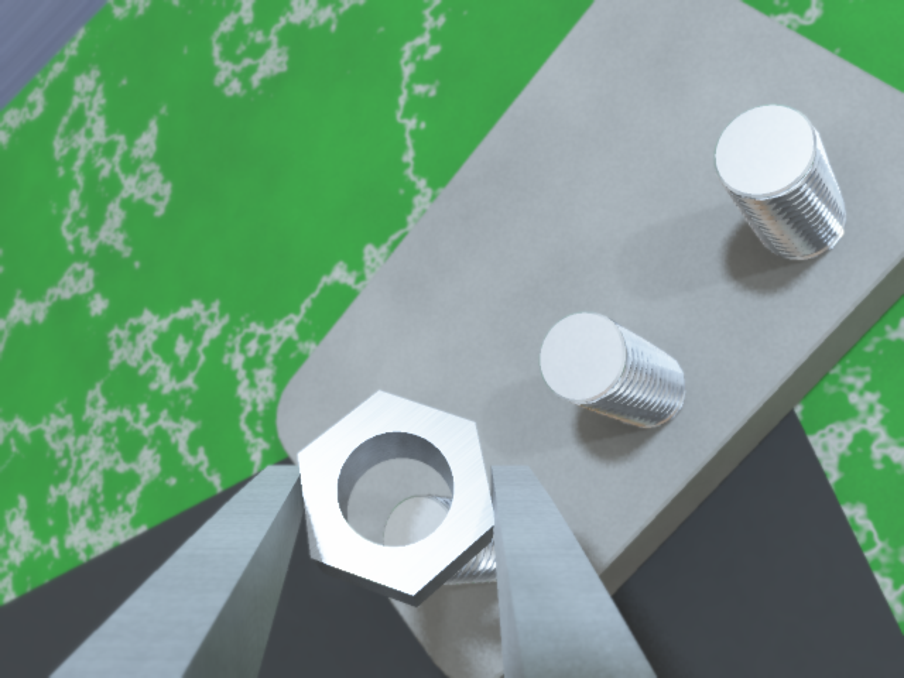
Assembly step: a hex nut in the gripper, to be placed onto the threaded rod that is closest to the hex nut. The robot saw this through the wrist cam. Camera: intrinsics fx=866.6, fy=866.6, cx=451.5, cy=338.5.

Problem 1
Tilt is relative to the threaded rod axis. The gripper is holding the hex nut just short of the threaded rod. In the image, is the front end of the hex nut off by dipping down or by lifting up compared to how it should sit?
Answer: down

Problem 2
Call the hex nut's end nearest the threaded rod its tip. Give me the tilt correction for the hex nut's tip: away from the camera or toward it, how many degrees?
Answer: Toward the camera, 30°

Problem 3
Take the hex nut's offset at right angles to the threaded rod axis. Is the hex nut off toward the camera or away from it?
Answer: toward

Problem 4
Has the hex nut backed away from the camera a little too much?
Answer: No

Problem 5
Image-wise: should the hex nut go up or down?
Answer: Down

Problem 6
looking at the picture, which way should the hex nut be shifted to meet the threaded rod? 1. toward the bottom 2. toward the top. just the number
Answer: 1
